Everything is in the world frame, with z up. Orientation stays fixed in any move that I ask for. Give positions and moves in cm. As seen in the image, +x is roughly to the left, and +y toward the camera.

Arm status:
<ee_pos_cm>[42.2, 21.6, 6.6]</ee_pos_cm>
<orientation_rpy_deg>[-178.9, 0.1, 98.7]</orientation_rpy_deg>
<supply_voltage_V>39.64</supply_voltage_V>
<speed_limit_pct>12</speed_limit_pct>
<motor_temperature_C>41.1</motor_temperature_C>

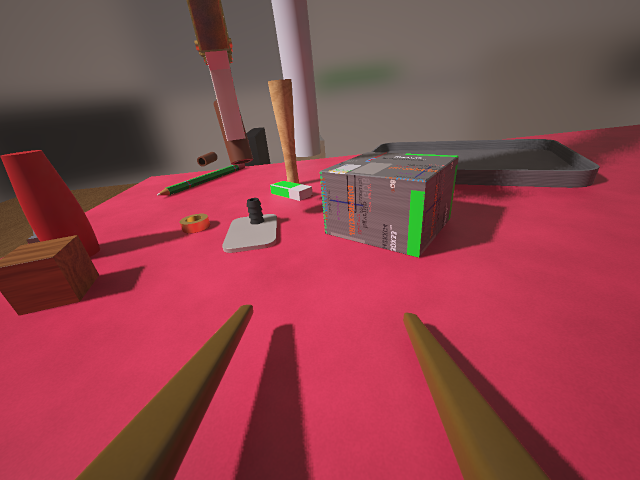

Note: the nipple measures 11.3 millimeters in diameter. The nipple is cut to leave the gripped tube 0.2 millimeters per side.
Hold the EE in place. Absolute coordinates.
[42.2, 21.6, 6.6]
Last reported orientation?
[-178.9, 0.1, 98.7]
